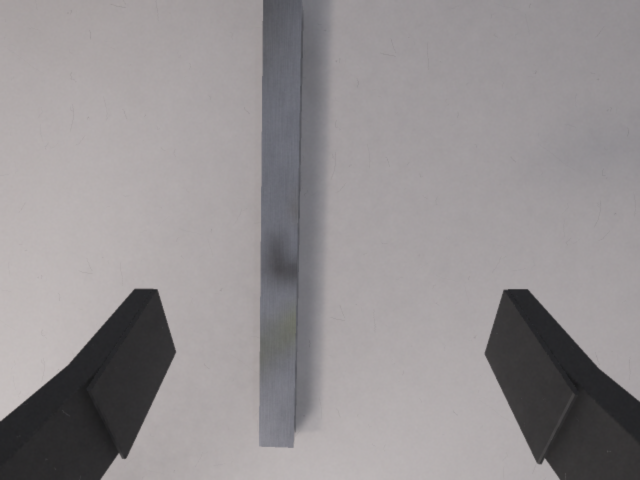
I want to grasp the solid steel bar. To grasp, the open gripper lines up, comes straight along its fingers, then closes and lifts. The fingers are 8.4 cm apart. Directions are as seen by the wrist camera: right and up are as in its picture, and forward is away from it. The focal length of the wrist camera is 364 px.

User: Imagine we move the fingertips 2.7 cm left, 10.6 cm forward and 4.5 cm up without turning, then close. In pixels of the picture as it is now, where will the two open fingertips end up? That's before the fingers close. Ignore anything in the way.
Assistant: (198, 197) and (351, 196)

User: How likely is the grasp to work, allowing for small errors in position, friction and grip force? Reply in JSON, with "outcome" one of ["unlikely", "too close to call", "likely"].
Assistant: {"outcome": "likely"}

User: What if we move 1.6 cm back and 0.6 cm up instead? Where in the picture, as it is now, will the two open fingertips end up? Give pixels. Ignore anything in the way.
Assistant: (136, 309) and (529, 310)

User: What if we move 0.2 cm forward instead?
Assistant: (171, 319) and (488, 320)

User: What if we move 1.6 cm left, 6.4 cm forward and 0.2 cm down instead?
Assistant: (192, 293) and (385, 294)

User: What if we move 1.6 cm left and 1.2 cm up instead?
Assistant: (106, 277) and (430, 277)

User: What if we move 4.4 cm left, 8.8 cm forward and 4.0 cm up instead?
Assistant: (153, 202) and (320, 201)

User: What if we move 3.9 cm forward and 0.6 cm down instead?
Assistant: (212, 315) and (442, 315)
